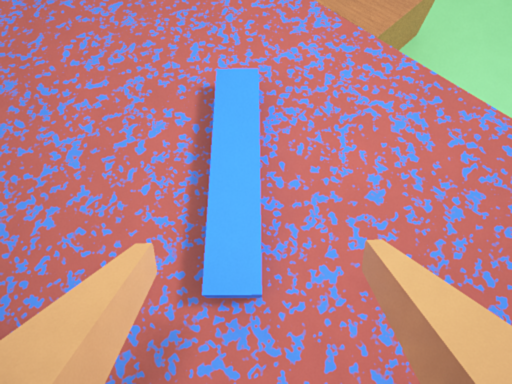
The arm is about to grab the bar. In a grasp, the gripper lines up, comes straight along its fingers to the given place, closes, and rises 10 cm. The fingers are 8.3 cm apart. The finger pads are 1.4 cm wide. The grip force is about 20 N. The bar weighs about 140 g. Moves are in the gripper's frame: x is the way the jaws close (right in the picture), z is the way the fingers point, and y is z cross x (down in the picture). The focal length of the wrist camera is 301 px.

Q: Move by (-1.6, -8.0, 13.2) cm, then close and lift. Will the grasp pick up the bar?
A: No.
